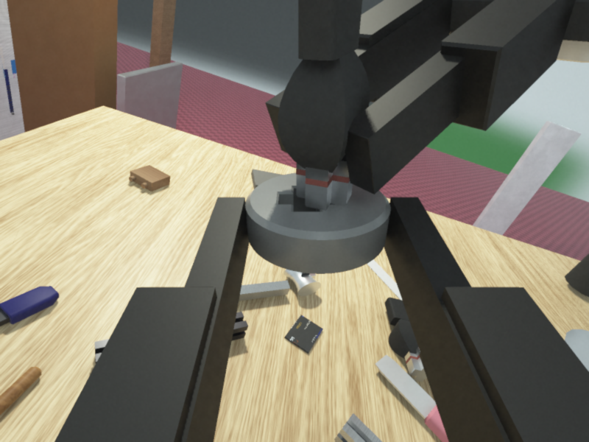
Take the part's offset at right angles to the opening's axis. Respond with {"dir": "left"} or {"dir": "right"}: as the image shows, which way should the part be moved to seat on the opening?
{"dir": "left"}
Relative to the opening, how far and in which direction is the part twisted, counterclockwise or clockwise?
It's twisted 22.1° clockwise.
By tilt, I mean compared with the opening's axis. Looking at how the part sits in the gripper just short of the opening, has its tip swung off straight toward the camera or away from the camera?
Its tip has swung 3.8° away from the camera.
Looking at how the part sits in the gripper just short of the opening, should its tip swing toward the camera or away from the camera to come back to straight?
Its tip should swing 3.8° toward the camera.
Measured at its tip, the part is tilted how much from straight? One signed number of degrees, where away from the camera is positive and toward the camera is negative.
+3.8°
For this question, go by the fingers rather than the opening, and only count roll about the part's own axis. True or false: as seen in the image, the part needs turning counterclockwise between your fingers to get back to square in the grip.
False
